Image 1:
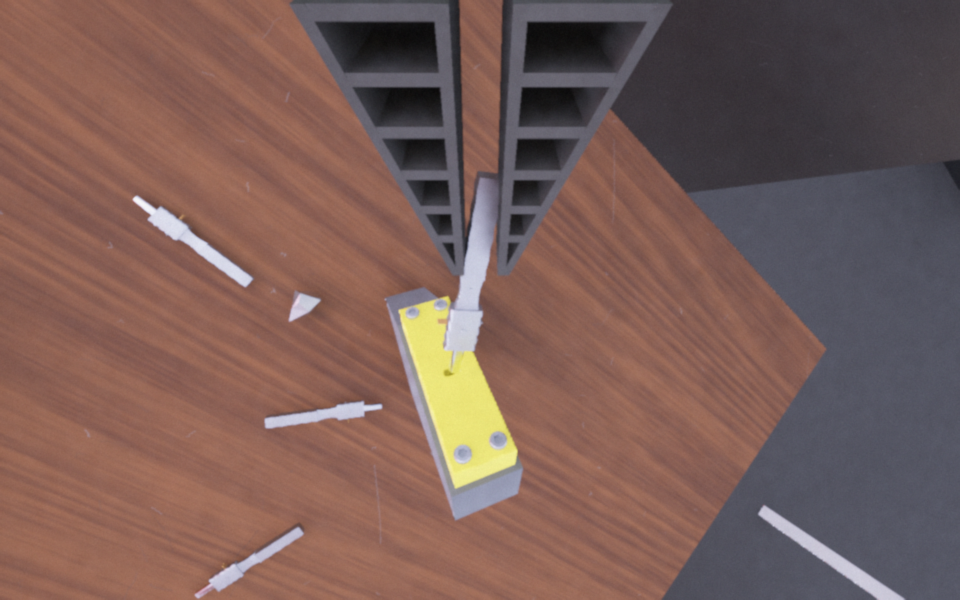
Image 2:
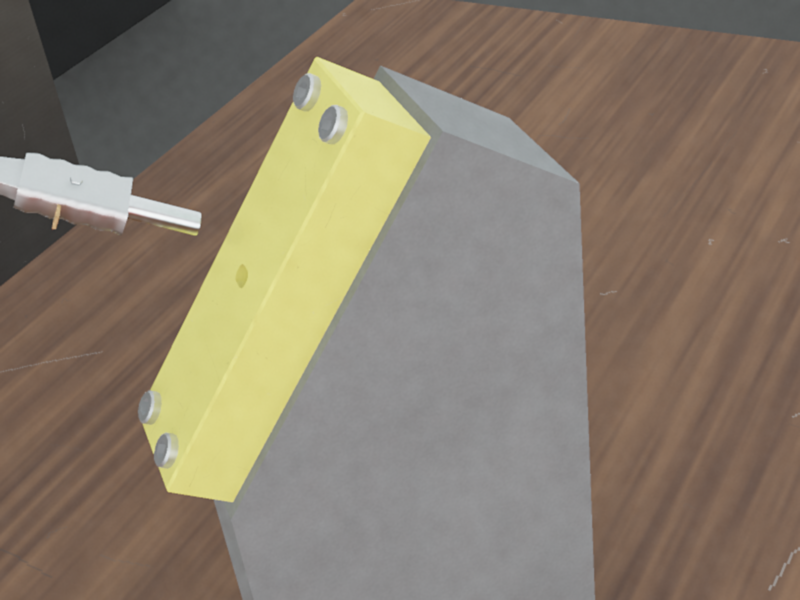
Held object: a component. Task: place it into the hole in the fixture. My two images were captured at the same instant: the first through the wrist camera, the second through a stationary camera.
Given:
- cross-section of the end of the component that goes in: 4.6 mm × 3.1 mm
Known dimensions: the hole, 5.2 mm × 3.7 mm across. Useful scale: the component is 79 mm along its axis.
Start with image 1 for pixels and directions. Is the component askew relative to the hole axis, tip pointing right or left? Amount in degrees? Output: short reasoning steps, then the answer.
Tip at (454,370)
50 mm back along its center line: (474,262)
If it were straight, that would be at (446,282)
The difference has a component of 30.6 px right
At about 3.16 px/mm, that's 30.6 / 3.16 = 9.7 mm
Its tail end leans asin(9.7 / 50) = 11° that way, so its tip points left
So: left, 11 deg
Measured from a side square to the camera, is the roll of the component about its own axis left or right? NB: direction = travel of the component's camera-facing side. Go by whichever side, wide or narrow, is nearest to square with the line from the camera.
right
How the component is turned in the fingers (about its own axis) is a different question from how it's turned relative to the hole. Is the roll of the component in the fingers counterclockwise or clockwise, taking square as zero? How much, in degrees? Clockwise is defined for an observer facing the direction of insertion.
counterclockwise, 9 deg
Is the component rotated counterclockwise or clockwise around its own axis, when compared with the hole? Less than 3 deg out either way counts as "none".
clockwise
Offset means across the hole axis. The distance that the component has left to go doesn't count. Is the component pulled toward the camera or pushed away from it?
pulled
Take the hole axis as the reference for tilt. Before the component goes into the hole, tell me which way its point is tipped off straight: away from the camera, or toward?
Toward
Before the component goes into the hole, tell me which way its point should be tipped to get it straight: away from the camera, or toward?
Away
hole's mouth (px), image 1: (449,372)
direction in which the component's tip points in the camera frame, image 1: [-0.17, 0.81, 0.56]
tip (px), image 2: (198,224)
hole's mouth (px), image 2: (241,276)
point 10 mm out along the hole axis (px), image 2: (194,263)
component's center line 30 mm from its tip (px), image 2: (30,182)
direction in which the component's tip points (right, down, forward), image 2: [0.93, 0.22, 0.30]
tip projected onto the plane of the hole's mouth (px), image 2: (257,241)
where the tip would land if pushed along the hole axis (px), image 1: (456,386)
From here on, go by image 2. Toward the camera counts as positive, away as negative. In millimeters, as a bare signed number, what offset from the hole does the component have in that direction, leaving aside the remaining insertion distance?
2.4
